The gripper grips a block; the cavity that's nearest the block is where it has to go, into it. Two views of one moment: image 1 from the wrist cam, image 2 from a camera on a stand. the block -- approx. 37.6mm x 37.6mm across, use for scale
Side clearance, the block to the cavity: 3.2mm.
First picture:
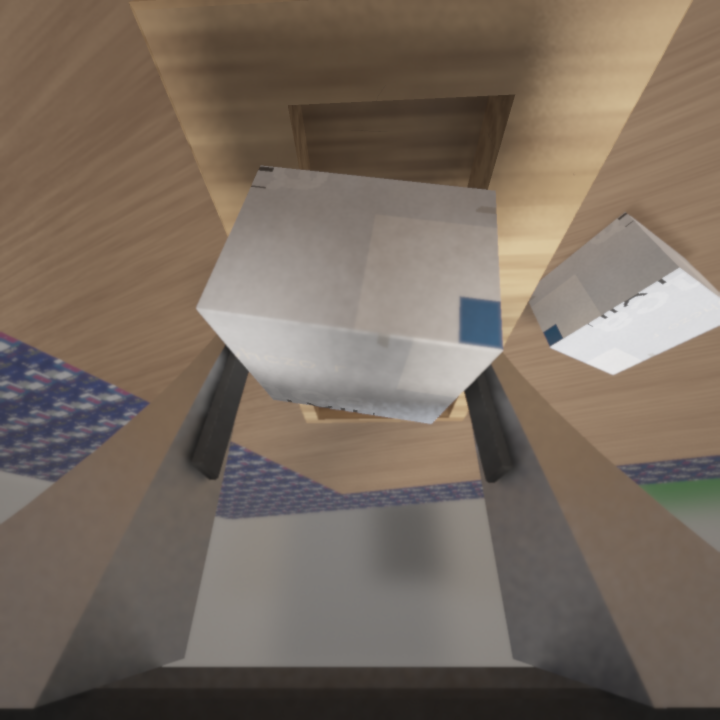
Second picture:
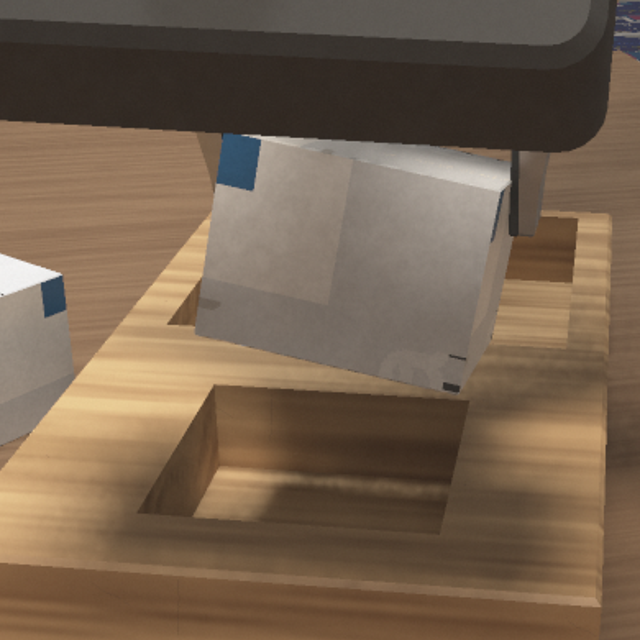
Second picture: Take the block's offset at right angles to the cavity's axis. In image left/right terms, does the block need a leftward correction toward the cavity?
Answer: Yes
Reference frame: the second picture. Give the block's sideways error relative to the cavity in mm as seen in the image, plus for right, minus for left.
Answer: +6.2 mm
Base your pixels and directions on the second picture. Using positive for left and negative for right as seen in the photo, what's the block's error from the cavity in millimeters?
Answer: -6.2 mm
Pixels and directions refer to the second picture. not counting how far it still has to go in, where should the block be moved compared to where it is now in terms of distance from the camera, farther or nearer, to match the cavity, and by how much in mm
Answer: farther, 1.0 mm
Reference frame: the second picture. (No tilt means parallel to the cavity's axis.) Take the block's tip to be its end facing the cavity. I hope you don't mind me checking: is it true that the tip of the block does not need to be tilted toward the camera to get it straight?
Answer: Yes
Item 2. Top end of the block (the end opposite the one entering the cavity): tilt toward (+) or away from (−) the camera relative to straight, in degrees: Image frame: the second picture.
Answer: -9°
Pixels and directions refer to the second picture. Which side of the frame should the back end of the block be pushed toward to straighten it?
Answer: Left
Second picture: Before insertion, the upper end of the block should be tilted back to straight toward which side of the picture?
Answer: Left
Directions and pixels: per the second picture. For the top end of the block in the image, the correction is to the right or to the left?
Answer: left
